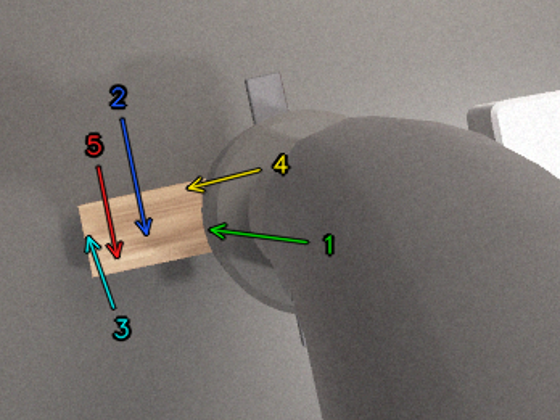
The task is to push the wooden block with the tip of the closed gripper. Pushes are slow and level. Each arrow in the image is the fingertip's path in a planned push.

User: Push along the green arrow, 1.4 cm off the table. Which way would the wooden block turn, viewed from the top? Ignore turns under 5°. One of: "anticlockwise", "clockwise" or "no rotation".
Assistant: no rotation
